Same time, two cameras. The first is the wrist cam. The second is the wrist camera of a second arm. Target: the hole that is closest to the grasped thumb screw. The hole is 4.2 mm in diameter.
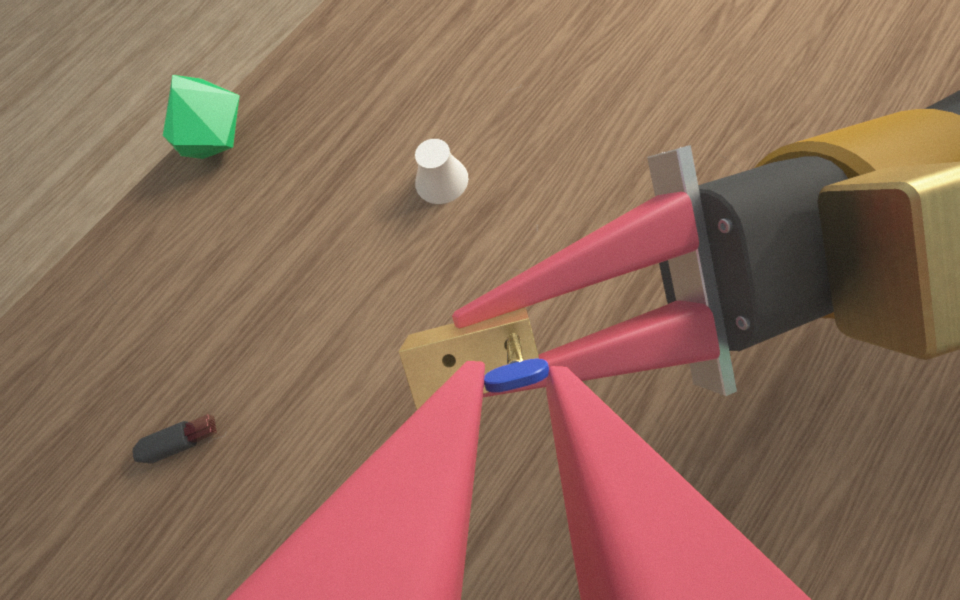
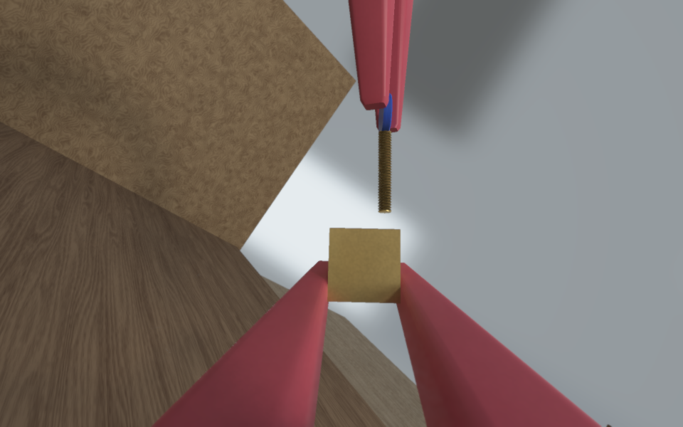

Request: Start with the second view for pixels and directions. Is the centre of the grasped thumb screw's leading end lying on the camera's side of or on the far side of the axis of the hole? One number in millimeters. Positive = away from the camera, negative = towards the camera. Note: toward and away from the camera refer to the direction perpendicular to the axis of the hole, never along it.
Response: -1.1
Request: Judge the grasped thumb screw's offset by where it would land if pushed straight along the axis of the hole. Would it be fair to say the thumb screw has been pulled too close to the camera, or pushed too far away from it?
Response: pulled
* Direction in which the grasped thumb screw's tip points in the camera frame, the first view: [0.05, -0.20, 0.98]
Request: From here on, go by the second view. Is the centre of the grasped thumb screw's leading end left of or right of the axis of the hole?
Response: Right
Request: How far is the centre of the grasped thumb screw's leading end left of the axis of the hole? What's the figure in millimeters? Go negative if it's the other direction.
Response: -2.9
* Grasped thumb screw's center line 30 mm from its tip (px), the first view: [516, 375]
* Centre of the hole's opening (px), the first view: [510, 345]
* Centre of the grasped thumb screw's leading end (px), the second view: [384, 212]
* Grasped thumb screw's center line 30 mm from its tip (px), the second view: [385, 113]
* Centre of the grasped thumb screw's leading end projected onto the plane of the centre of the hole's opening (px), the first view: [513, 335]
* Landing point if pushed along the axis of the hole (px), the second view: [384, 230]
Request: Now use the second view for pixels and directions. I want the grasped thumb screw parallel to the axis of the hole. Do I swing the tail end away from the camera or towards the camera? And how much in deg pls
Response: Towards, 1°
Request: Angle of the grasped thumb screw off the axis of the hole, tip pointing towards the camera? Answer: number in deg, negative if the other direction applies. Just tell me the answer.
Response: 1
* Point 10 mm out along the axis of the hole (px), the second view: [374, 196]
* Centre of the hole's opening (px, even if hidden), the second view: [374, 230]
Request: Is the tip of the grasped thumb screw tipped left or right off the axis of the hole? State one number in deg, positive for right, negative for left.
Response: 0
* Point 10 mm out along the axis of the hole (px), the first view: [512, 355]
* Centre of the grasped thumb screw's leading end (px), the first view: [513, 339]
